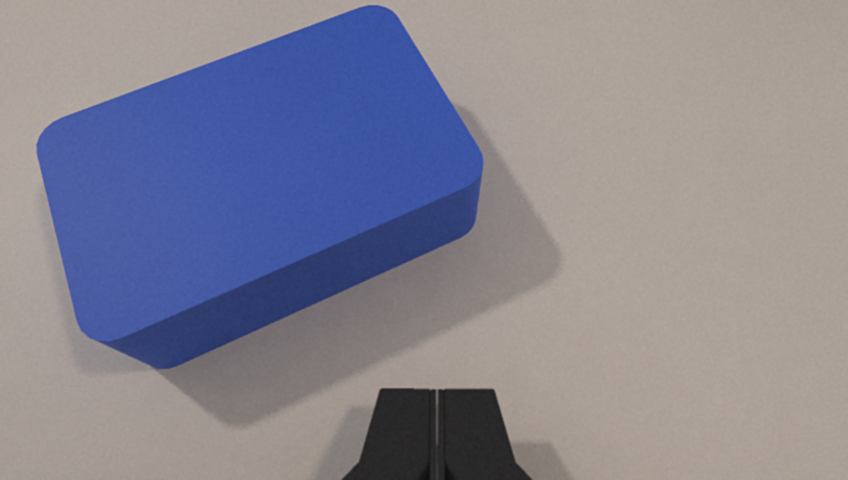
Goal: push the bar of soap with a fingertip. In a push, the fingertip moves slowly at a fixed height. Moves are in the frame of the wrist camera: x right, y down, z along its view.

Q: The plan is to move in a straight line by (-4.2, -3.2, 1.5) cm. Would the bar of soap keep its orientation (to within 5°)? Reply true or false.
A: false
